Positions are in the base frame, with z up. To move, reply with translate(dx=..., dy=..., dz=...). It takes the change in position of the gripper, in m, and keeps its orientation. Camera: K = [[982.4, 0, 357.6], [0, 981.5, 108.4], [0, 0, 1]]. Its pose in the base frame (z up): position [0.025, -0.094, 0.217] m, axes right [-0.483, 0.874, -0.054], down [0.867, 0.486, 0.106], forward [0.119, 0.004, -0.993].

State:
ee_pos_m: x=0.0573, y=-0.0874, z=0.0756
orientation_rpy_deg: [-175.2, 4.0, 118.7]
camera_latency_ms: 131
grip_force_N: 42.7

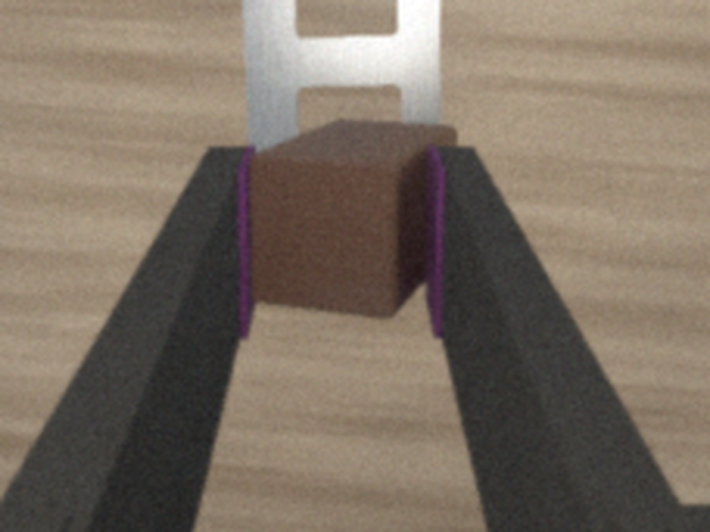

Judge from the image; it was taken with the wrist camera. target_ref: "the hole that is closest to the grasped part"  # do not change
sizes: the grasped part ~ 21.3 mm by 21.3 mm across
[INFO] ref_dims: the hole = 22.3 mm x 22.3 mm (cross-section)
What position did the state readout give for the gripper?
x=0.0573, y=-0.0874, z=0.0756
